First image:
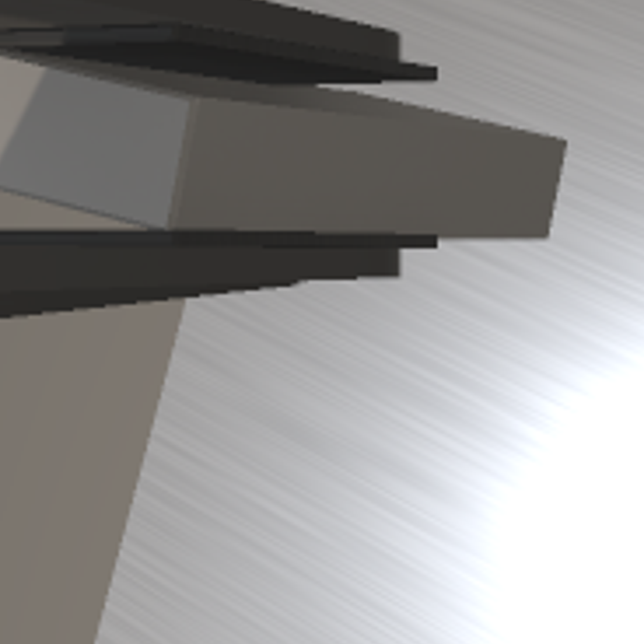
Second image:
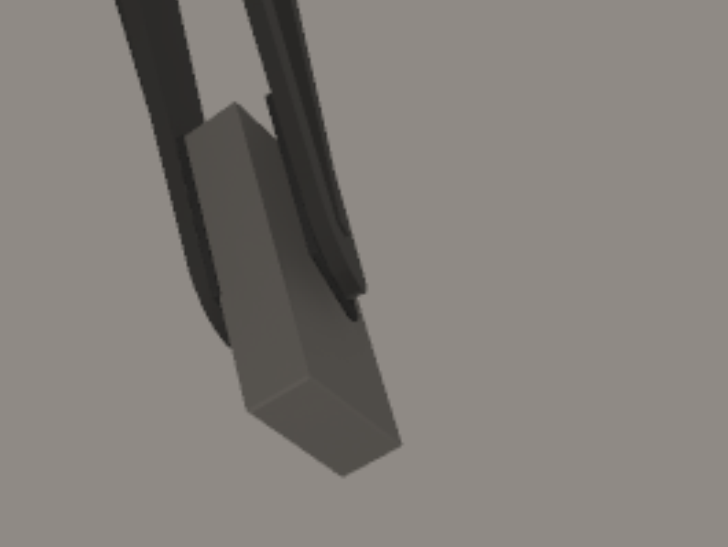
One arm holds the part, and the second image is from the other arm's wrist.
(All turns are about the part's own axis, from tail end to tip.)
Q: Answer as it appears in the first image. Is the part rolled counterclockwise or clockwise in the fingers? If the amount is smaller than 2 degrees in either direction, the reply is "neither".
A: Clockwise
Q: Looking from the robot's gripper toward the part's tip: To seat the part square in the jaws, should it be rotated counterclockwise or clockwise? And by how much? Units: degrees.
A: Counterclockwise, 12.5 degrees
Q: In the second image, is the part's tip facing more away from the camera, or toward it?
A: Toward
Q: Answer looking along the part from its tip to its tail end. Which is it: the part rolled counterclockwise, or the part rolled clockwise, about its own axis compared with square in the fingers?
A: Counterclockwise
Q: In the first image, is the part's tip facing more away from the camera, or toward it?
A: Away
